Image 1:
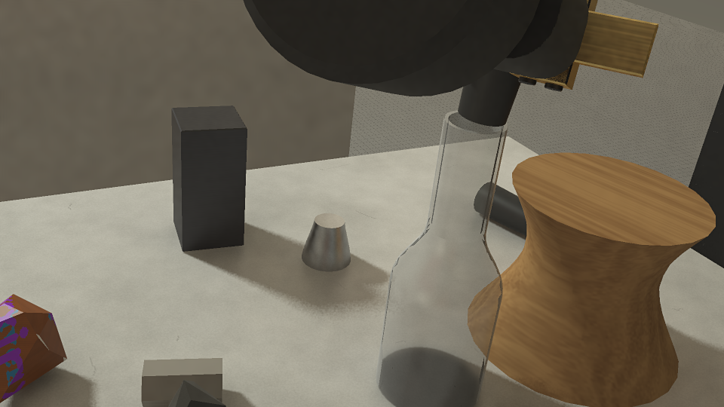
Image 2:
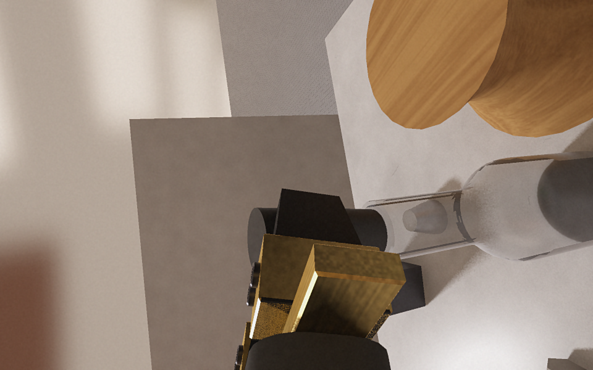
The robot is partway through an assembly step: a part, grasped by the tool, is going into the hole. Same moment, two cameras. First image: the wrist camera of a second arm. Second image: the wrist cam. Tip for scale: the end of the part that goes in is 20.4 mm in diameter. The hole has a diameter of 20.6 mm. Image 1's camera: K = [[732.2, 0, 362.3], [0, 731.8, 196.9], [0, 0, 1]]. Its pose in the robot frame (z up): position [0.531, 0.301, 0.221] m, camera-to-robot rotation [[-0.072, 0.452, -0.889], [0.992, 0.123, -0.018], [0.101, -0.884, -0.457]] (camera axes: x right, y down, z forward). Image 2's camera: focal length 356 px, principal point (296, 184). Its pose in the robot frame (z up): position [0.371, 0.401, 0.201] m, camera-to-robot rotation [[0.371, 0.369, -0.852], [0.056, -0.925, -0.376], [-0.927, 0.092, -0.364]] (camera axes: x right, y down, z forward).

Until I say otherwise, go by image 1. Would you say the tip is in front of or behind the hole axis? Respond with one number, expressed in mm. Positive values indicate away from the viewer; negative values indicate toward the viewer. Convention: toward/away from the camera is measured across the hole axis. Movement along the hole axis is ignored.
-3

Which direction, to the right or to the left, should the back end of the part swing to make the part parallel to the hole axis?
Left

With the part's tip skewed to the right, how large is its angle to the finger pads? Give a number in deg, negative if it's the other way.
-5
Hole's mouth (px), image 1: (475, 121)
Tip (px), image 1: (481, 116)
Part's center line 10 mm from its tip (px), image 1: (489, 90)
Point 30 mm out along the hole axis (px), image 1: (490, 42)
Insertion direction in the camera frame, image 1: [-0.10, 0.88, 0.46]
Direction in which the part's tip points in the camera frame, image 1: [-0.20, 0.87, 0.45]
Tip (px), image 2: (372, 233)
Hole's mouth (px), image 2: (375, 231)
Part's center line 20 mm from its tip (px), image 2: (324, 236)
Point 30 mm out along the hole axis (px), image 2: (302, 243)
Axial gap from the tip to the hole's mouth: 4 mm
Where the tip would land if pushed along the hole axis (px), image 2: (380, 232)
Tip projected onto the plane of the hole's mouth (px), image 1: (480, 125)

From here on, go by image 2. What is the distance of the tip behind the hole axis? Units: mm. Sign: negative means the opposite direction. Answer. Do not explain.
-3

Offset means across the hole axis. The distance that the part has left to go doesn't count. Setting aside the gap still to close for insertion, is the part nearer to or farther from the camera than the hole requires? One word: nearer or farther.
nearer

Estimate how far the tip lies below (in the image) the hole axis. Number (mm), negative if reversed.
1
